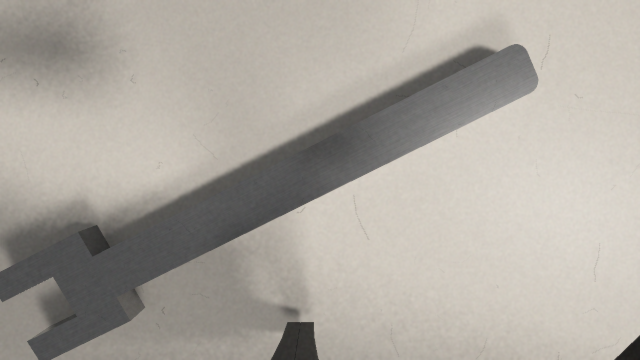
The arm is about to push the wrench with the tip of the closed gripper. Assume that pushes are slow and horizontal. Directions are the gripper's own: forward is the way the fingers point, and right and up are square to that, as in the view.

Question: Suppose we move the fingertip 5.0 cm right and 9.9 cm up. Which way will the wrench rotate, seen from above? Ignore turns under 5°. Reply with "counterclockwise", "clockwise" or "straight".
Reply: counterclockwise

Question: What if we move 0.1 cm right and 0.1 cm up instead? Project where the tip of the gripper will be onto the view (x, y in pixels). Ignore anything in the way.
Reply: (304, 328)
